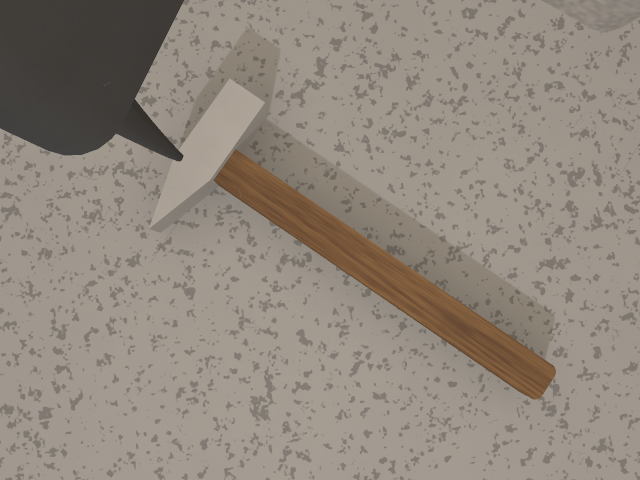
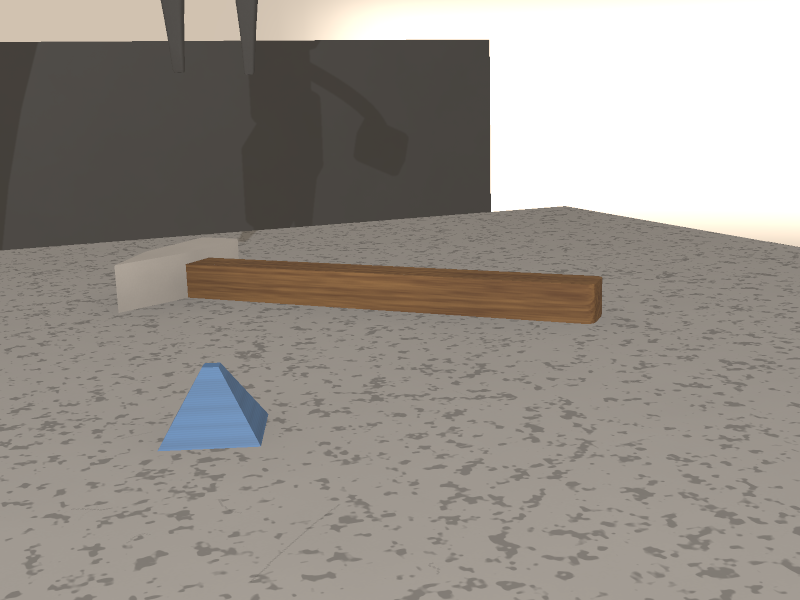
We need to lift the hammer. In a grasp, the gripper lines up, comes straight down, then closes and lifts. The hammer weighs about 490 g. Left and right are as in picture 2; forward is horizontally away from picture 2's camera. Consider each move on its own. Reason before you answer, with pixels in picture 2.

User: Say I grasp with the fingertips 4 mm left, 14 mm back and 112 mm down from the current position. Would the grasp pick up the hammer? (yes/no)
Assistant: Open fingertips: [182, 280] and [249, 252]
Their height above the table: 14 mm
Way in: clear.
The fingers overlap it by 12 mm from their tips.
Width at the pads: 57 mm
Once gripped, the pads press on it about 10° from head-on.
Weight: about 490 g
Center of mass: [207, 271], 21 mm horizontally from the middle of where it's gripped
The pads can hold that.
Answer: yes

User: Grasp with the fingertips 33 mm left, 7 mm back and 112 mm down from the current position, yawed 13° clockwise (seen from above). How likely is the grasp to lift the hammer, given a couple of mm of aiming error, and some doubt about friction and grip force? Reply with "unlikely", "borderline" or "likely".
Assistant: Open fingertips: [115, 277] and [220, 250]
Their height above the table: 15 mm
Way in: clear.
The fingers overlap it by 11 mm from their tips.
They meet a corner or a slope.
That's too steep for friction to hold.
Answer: unlikely
